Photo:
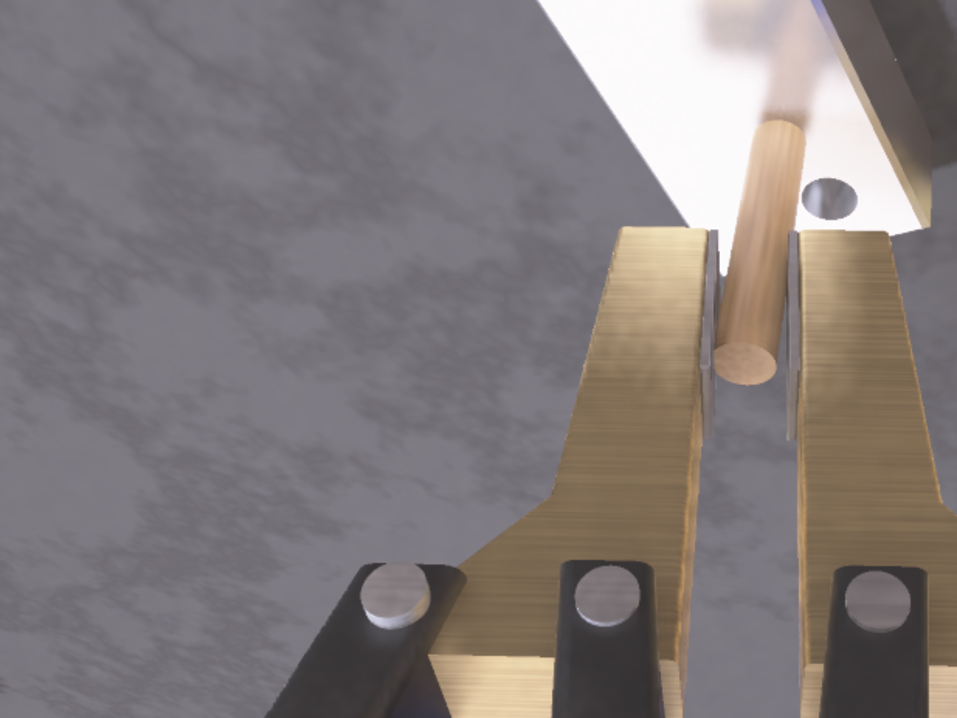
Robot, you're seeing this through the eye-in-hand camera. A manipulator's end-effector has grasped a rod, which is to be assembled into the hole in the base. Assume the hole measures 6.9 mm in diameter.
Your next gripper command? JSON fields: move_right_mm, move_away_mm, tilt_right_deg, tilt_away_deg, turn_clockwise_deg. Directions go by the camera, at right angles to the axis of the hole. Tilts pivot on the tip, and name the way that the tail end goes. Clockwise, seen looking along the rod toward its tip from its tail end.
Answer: {"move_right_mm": 6.9, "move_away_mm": 7.8, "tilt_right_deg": -1, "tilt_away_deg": 0, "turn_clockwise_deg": 0}

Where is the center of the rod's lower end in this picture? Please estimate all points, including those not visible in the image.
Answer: (778,141)

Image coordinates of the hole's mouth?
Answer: (829,199)

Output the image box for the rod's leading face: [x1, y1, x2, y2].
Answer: [751, 120, 806, 162]

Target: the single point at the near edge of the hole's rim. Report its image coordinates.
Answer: (833,178)

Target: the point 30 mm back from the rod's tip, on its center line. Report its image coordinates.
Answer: (747,339)

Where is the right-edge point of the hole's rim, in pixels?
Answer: (857,203)

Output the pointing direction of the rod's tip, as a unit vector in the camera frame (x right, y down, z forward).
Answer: [0.12, -0.72, 0.68]

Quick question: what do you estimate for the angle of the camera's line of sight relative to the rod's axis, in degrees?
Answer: 40 deg

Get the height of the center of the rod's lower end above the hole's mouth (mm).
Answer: 0 mm

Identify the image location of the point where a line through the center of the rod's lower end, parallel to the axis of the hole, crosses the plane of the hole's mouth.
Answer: (779,140)

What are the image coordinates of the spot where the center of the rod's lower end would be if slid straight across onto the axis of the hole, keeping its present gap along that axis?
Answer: (829,200)
